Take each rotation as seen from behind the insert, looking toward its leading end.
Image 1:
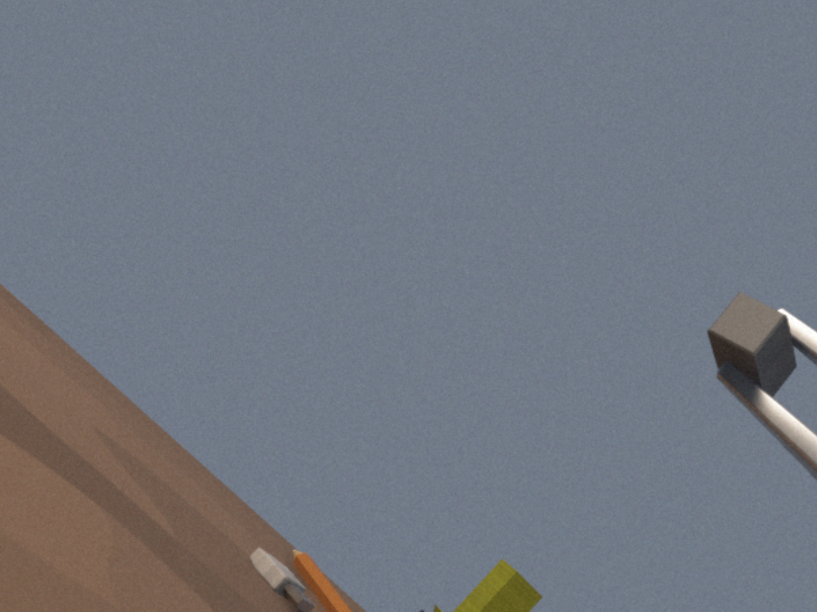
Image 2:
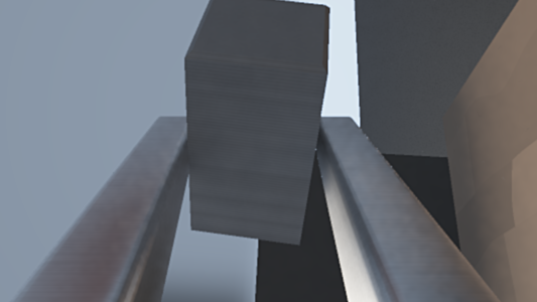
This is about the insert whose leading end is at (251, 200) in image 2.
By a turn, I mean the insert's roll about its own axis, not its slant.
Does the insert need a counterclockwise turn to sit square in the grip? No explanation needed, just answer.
Yes
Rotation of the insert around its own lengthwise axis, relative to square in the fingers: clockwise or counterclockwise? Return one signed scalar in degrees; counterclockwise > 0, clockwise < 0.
-7
